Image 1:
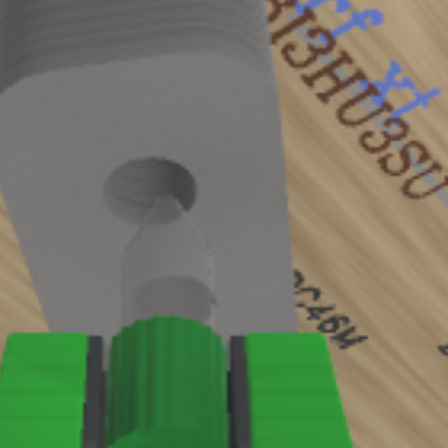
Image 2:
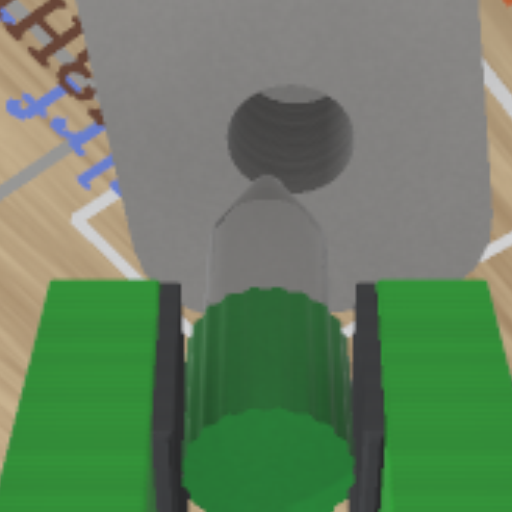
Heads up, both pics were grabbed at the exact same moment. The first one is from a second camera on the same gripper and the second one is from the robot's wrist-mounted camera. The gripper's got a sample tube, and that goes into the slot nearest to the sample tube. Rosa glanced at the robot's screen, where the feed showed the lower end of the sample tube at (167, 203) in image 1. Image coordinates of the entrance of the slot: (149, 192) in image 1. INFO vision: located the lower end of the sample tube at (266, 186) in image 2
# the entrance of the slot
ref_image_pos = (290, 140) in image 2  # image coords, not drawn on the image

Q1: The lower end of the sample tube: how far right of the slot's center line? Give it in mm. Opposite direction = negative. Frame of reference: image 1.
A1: +2.1
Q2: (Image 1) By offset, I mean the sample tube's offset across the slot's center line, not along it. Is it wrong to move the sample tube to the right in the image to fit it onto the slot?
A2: Yes
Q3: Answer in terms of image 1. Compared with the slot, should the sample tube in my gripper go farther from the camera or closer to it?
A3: It should go farther from the camera.
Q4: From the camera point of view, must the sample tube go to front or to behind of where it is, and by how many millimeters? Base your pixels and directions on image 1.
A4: To behind, 2.3 mm
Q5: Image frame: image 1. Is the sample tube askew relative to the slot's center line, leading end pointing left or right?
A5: Right
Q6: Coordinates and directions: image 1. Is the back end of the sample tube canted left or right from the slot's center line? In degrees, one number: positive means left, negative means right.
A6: +2
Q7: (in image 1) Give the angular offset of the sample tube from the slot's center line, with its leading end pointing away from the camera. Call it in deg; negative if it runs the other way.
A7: +1
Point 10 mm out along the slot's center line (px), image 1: (152, 251)
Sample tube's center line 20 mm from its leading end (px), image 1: (167, 330)
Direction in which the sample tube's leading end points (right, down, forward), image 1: [0.00, -0.80, 0.61]
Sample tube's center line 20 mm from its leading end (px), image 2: (267, 323)
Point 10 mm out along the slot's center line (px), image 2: (287, 201)
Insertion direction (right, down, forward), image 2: [0.04, -0.63, 0.77]
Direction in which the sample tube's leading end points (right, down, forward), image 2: [0.00, -0.64, 0.77]
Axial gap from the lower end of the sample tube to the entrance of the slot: 4.3 mm
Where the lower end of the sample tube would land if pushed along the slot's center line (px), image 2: (268, 161)
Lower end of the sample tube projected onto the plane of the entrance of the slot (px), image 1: (166, 178)
